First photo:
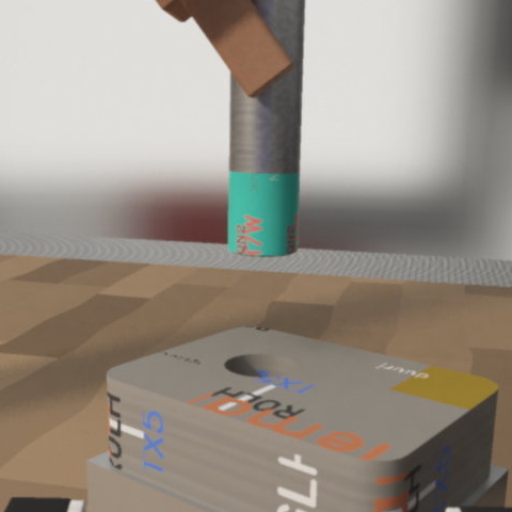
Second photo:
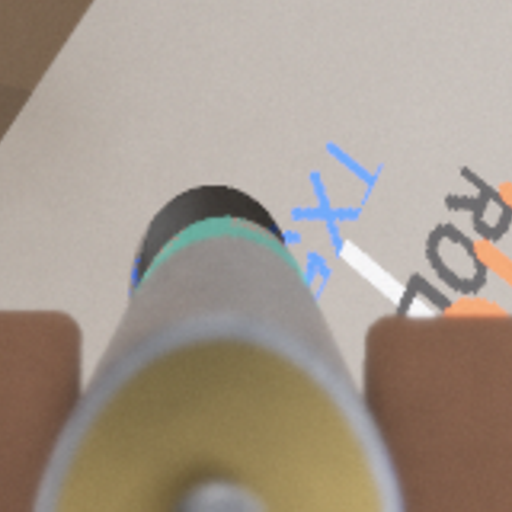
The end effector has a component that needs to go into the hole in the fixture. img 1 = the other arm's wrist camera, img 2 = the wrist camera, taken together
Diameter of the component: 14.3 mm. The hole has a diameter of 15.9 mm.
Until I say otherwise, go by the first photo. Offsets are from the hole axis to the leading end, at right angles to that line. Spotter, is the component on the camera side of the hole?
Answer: Yes
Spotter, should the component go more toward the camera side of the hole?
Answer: No
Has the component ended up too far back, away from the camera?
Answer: No
